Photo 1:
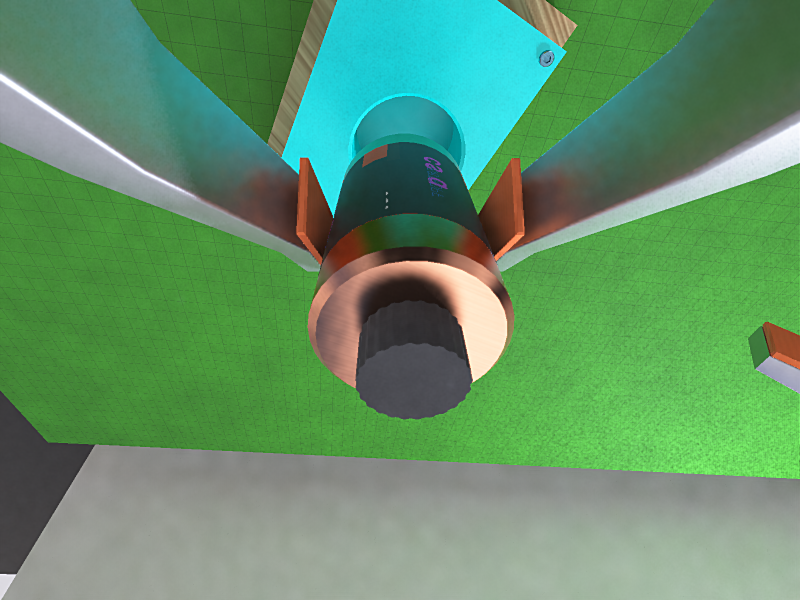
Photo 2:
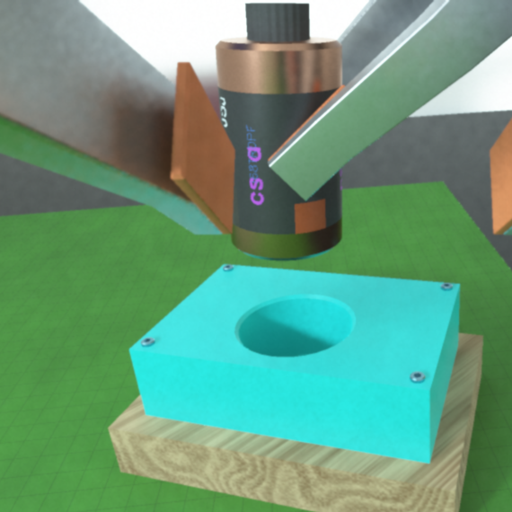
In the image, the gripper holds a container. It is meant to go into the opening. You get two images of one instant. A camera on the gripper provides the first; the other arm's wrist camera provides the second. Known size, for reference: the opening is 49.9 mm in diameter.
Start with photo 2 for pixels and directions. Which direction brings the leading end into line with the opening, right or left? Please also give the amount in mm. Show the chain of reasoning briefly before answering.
Leading end at [287, 240], opening at [295, 322]
Gap along the axis ≈ 38.0 mm
Pushed straight in, it lands at [296, 319]
Its miss has a component of 0.8 px right
Scale that way ≈ 2.29 px/mm
Offset = 0.8 / 2.29 = 0.3 mm
Final answer: 0.3 mm left

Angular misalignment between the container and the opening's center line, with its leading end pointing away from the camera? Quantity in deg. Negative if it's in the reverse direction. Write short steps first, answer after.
If it were straight, the container would be seen about 68° from end-on
It's seen about 68° from end-on
Its back end leans 68 - 68 = 0°
Final answer: 0

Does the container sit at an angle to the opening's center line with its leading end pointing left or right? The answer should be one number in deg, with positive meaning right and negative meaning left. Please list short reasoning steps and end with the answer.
Leading end at [287, 240]
50 mm back along its center line: [282, 117]
If it were straight, that would be at [274, 118]
The difference has a component of 7.9 px right
At about 2.66 px/mm, that's 7.9 / 2.66 = 3.0 mm
Its back end leans asin(3.0 / 50) = 3° that way, so its leading end points left
Final answer: -3

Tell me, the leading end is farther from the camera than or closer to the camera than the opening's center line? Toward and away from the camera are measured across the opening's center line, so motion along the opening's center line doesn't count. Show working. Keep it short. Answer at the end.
Photo 2: leading end at [287, 240], opening at [295, 322]
Photo 1: leading end at [402, 194], opening at [406, 156]
Let g be the gap along the axis, d the offset away from photo 2's camera, and s the offset to the right in photo 2
s ≈ 0.3 mm
In photo 2 it looks 34.1 mm out along the axis: 0.86 g + 0.5 d = 34.1
In photo 1 it looks -2.5 mm across the axis (right is positive): -0.99 d + 0.15 s = -2.5
Solving: g = 38.2 mm, d = 2.6 mm
Final answer: farther

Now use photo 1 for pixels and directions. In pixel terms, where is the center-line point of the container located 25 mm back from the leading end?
[404, 225]

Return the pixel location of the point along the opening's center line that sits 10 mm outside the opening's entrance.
[407, 165]

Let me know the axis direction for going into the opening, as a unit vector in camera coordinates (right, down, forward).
[-0.01, -0.65, 0.76]

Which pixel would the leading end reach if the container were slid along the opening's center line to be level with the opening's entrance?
[401, 155]

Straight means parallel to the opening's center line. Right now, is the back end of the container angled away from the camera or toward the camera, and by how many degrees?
Toward the camera, 3 degrees

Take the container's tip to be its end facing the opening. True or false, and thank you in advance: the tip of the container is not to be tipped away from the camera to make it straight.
True
